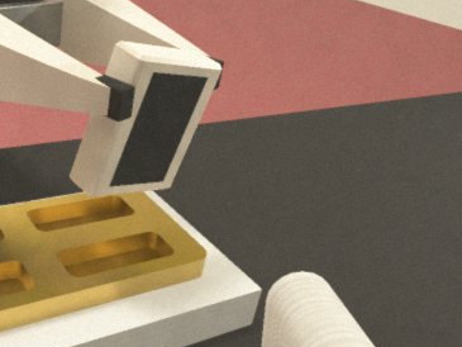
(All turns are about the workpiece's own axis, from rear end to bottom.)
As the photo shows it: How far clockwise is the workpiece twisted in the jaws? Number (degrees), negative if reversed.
9
